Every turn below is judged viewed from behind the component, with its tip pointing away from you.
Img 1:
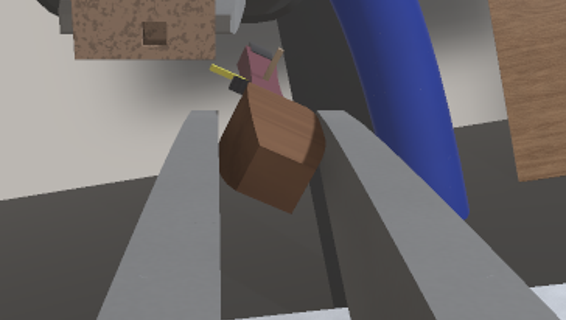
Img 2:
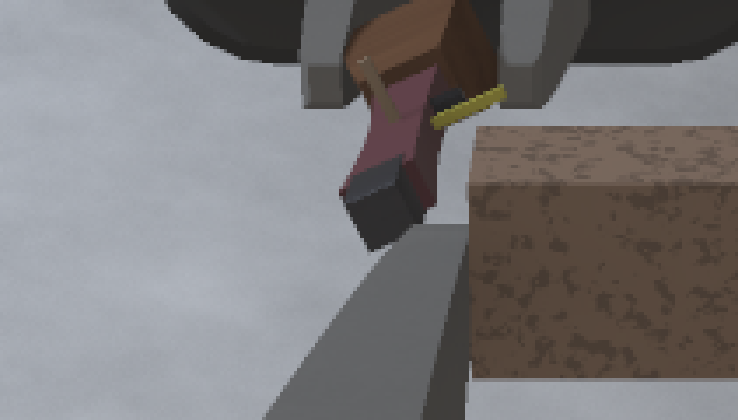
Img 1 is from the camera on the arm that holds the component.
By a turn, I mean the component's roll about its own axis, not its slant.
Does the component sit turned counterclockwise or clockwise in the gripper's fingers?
clockwise

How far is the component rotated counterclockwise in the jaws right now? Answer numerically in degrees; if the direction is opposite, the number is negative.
-25

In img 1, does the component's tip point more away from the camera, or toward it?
away
